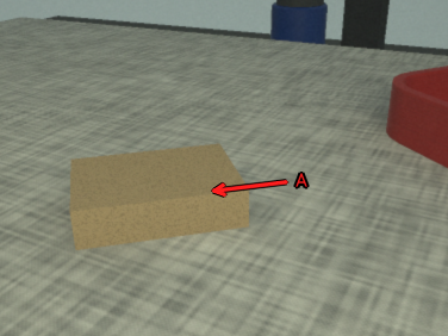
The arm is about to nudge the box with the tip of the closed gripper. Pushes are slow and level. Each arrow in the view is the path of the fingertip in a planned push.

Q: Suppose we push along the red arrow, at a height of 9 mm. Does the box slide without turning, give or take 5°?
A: Yes
